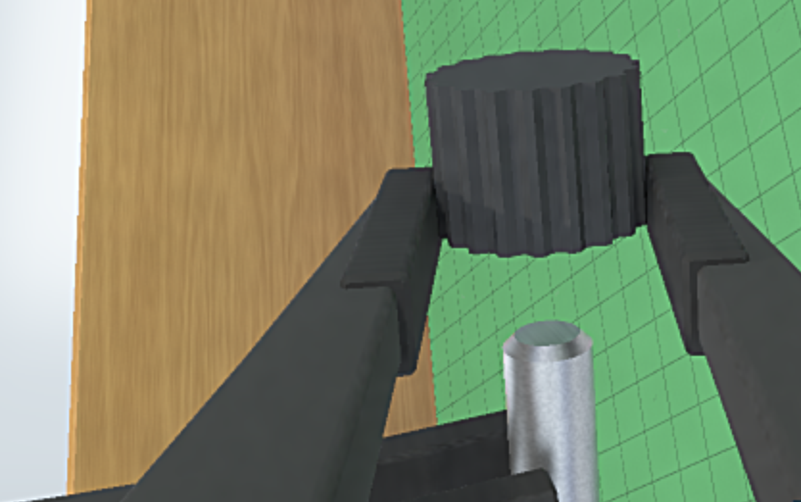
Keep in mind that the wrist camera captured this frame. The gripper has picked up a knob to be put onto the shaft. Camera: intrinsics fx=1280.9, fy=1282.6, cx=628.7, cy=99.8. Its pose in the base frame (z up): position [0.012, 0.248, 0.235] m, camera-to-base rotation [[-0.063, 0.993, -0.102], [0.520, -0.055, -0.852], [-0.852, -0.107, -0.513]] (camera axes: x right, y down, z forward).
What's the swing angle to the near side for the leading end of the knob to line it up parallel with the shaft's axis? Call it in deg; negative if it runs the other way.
0.0
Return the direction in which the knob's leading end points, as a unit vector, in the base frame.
[0.94, -0.21, -0.26]
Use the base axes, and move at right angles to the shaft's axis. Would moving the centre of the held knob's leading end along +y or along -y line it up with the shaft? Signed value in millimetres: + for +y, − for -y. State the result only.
3
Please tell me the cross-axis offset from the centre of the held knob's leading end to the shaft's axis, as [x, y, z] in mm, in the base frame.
[1.2, 3.3, 1.9]
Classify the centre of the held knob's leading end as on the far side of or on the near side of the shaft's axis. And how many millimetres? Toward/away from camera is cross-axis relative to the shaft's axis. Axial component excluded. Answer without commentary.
4 mm to the far side
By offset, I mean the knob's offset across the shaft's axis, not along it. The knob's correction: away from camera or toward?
Toward the camera.
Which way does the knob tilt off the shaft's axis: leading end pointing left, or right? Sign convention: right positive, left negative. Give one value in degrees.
1.1
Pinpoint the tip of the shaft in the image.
(547, 332)
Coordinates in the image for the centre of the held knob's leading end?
(544, 222)
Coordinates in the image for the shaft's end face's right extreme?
(579, 330)
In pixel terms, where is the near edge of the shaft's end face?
(547, 345)
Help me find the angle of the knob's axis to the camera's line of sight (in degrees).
72.5
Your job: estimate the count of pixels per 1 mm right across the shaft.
10.2
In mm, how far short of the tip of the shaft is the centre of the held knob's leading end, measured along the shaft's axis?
10 mm
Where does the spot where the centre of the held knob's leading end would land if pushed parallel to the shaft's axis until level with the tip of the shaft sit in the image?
(549, 317)
